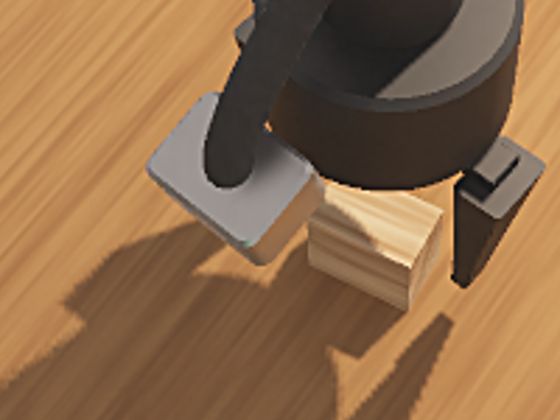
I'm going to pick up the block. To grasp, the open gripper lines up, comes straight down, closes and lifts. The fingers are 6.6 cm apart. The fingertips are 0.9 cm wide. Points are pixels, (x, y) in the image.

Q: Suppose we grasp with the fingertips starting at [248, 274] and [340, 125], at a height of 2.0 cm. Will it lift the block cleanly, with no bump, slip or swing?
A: No.
